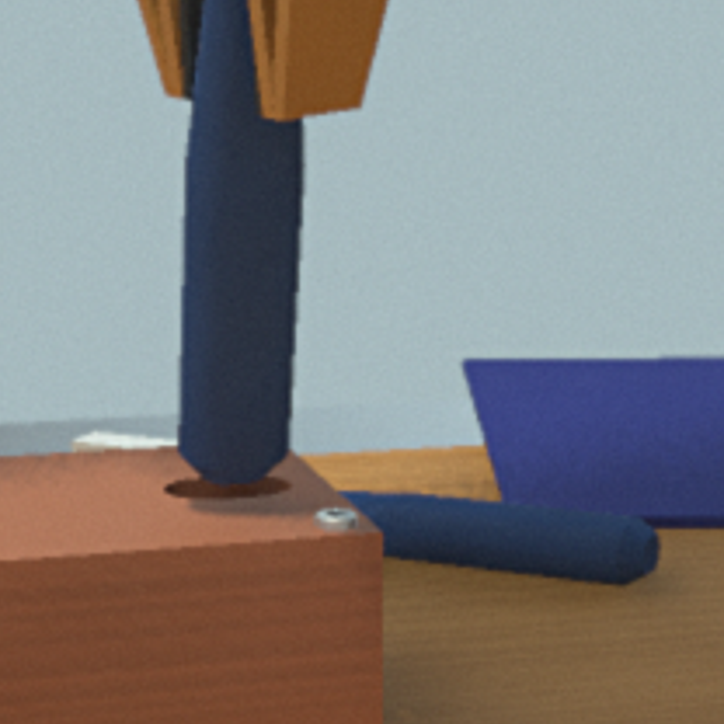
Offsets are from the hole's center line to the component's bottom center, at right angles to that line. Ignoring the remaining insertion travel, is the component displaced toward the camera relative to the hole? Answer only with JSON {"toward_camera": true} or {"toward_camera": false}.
{"toward_camera": true}
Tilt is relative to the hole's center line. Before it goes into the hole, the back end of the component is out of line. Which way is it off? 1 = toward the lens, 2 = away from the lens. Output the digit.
1
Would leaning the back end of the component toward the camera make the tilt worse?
Yes
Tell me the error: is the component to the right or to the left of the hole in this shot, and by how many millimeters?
To the right, 0.9 millimeters
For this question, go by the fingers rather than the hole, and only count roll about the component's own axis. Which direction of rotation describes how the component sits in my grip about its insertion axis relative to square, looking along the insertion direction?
Clockwise
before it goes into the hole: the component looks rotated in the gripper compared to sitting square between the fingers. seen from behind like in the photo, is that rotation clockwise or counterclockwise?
clockwise
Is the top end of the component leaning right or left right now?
Right
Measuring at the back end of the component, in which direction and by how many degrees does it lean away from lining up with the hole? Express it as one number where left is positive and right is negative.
-3.2°
